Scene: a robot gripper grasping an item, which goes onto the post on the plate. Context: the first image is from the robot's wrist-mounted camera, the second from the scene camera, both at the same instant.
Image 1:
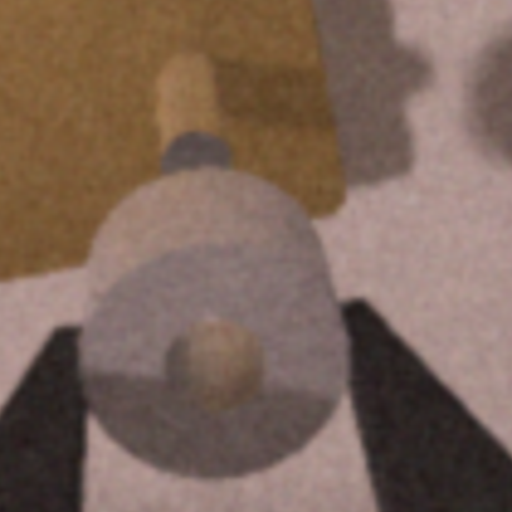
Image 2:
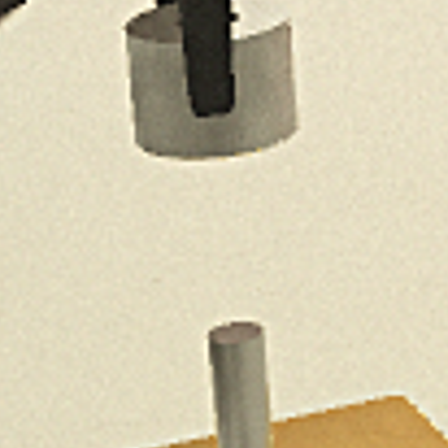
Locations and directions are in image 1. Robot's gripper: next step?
It's lined up and straight, so slide it straight on.
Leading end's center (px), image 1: (208, 280)
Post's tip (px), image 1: (196, 164)
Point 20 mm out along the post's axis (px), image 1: (202, 232)
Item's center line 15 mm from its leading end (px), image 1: (214, 351)
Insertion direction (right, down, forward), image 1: [-0.09, -0.45, 0.89]
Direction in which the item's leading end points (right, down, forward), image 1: [-0.10, -0.45, 0.89]
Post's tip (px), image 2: (235, 332)
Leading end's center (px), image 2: (217, 134)
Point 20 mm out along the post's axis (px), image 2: (224, 206)
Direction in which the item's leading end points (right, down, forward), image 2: [0.04, 0.97, 0.23]
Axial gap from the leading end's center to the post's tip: 31.4 mm
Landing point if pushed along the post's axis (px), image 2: (234, 333)
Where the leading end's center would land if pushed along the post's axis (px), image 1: (197, 165)

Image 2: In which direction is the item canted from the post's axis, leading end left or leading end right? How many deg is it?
0°

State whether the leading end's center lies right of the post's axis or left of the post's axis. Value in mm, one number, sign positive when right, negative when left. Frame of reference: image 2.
-0.2

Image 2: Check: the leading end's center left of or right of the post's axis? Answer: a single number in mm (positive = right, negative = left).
-0.2

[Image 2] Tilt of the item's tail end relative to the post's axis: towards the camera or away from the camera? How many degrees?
0°
